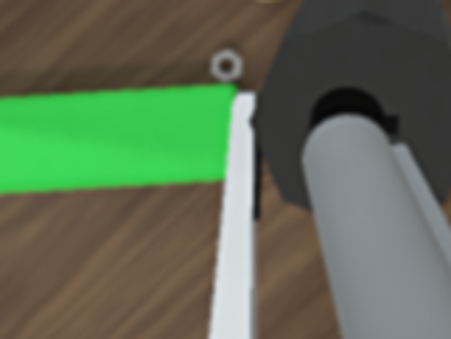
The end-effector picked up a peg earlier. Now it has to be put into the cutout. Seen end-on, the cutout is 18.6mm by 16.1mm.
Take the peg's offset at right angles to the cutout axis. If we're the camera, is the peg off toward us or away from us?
toward us
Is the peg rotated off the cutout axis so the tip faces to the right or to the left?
Left
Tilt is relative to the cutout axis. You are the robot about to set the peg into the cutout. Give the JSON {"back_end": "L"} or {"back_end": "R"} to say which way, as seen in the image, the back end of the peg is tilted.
{"back_end": "R"}
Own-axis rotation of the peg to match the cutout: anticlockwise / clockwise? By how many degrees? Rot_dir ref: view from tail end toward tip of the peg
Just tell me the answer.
Clockwise, 1°
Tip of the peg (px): (347, 158)
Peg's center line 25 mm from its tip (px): (364, 207)
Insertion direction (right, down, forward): [0.01, -0.18, 0.98]
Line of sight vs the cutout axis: 16°
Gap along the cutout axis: 31 mm
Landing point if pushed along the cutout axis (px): (353, 112)
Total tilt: 9°
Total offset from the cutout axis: 3 mm
